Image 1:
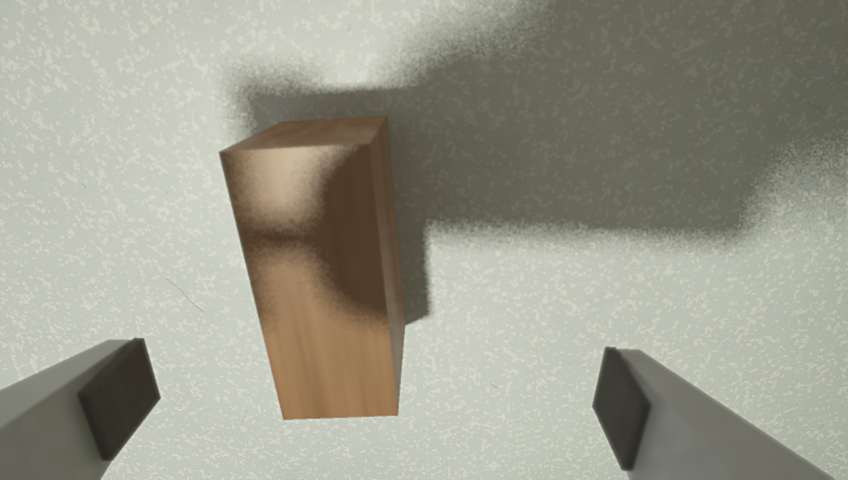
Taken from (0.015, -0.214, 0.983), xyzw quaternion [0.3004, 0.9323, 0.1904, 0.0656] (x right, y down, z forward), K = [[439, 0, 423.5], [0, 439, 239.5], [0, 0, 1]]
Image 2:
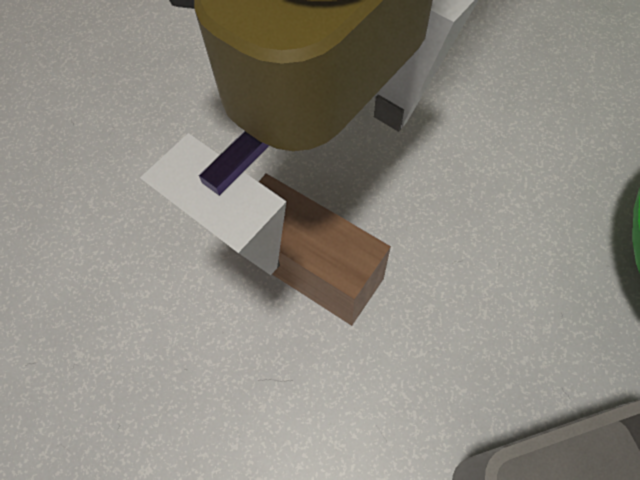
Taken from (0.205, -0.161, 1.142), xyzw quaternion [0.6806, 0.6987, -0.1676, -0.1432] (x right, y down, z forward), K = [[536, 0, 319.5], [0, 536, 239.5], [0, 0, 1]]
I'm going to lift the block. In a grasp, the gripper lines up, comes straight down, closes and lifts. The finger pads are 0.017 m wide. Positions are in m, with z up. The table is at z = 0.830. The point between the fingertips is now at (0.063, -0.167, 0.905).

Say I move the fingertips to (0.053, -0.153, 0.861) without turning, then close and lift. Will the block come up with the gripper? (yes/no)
no

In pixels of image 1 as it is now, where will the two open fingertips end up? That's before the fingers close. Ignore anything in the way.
(288, 291) and (595, 297)

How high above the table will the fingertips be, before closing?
0.031 m
